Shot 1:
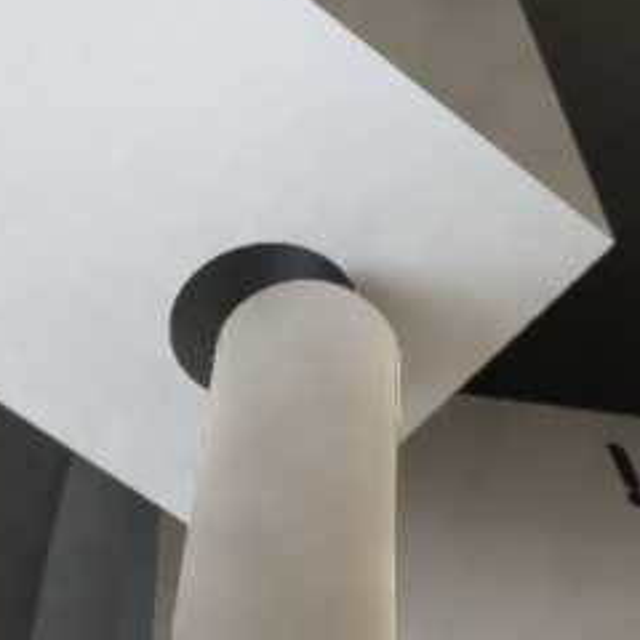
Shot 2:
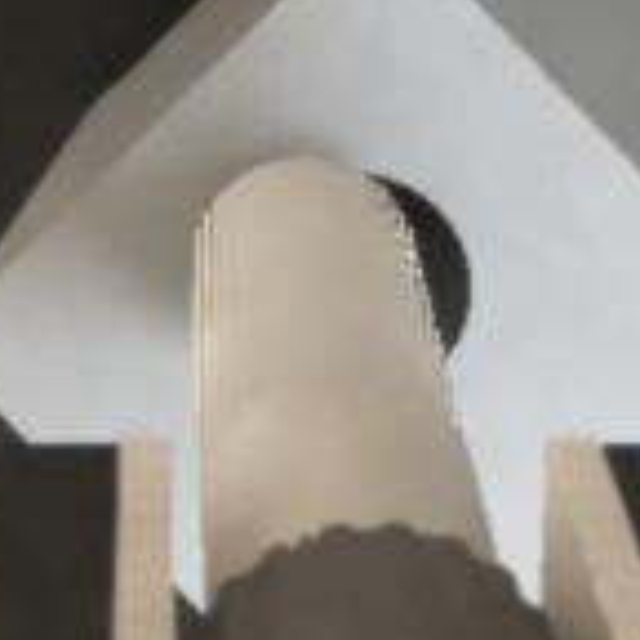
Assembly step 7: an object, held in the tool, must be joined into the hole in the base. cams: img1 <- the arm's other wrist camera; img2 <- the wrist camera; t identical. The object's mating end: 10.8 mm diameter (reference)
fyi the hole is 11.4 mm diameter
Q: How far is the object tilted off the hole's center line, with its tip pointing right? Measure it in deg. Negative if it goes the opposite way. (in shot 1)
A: 8.0

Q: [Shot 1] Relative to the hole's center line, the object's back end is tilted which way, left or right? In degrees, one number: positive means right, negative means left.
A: -8.0

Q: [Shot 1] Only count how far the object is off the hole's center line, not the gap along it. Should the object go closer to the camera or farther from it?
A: Closer

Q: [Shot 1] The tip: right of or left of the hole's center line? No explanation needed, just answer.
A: Right

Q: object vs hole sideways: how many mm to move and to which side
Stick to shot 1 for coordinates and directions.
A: 2.3 mm, left
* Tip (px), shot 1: (308, 349)
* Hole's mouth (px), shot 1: (266, 324)
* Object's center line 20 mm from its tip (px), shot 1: (286, 587)
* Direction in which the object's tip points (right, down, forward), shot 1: [0.00, -0.39, 0.92]
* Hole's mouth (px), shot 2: (353, 288)
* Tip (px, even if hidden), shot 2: (302, 262)
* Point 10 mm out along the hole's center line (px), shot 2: (335, 348)
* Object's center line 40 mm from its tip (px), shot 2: (347, 560)
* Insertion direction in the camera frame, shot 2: [0.14, -0.33, 0.93]
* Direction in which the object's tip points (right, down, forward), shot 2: [0.00, -0.34, 0.94]
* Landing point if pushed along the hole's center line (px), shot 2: (304, 257)
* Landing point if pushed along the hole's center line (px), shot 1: (307, 341)

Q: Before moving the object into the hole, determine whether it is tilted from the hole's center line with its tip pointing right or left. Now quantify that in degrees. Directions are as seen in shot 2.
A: Left, 7.8 degrees

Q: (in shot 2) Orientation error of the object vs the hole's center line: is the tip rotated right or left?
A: Left
